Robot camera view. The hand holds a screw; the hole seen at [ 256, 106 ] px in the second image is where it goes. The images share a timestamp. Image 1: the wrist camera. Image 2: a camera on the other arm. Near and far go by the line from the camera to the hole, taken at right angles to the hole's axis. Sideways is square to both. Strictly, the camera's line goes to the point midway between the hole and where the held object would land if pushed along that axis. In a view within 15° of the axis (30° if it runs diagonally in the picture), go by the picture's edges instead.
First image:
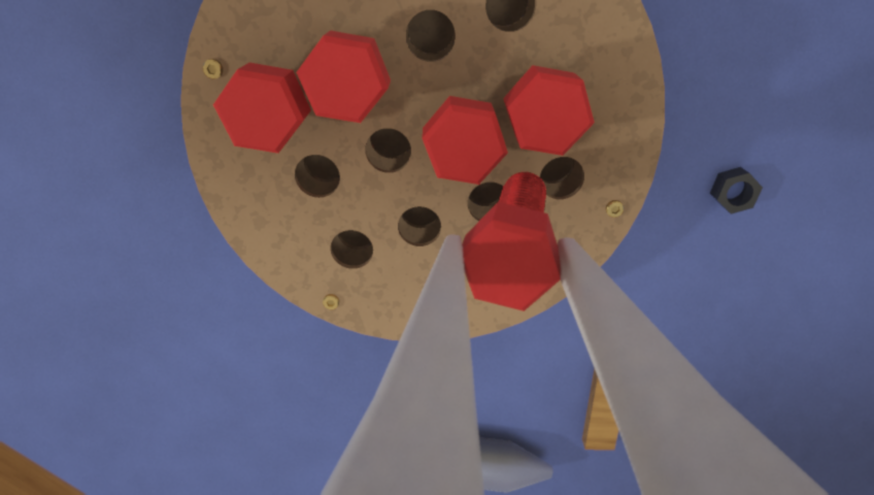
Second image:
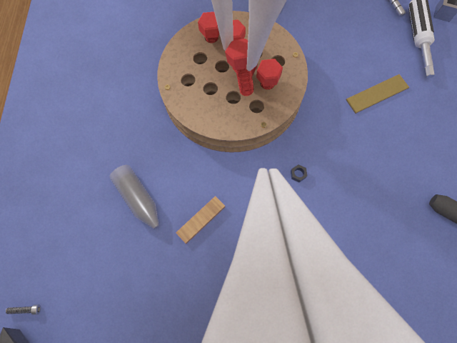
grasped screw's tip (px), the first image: (524,191)
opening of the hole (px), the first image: (561,178)
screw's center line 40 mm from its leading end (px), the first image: (511,254)
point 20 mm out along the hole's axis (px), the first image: (576,203)
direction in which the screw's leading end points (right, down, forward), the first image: [0.20, -0.41, 0.89]
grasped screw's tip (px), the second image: (246,90)
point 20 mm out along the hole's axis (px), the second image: (258,94)
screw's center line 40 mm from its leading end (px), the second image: (240,55)
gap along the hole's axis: 11 mm
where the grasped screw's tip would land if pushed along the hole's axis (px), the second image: (246,97)
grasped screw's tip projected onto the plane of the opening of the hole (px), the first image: (519,178)
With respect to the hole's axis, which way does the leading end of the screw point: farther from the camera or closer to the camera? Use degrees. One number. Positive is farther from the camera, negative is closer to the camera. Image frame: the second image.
-8
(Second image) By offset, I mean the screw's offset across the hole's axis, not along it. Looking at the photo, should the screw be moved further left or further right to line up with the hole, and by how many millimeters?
Further right, 10 mm
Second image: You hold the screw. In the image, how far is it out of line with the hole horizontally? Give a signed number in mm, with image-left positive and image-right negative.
+10 mm
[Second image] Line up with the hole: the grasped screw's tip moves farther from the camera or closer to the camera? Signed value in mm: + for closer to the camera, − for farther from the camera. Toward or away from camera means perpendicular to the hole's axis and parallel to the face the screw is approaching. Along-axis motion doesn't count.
8
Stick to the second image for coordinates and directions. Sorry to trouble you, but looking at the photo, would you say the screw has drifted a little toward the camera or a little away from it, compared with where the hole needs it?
away
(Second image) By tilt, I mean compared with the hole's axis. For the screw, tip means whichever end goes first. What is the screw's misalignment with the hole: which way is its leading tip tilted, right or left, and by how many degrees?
Right, 9 degrees
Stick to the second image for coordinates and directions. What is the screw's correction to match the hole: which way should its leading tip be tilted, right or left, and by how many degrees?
Left, 9 degrees
